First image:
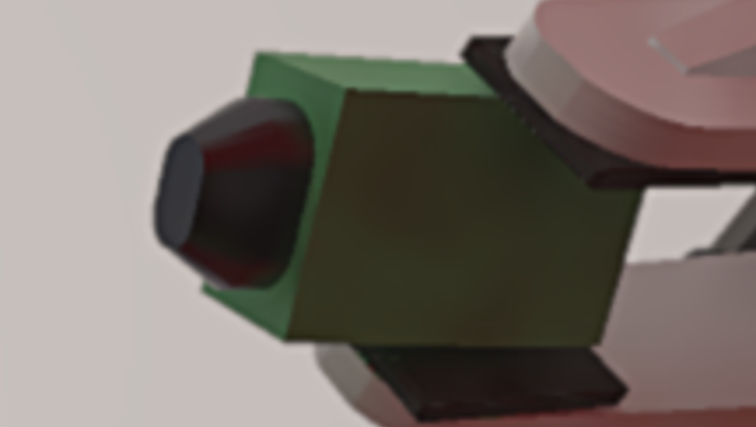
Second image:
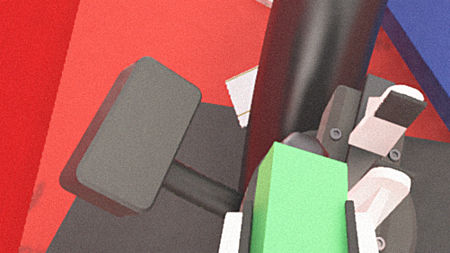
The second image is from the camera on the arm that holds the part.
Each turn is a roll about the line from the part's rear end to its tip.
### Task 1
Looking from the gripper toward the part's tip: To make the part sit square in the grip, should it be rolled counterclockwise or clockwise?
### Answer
Counterclockwise
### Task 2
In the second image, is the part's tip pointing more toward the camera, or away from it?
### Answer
Away
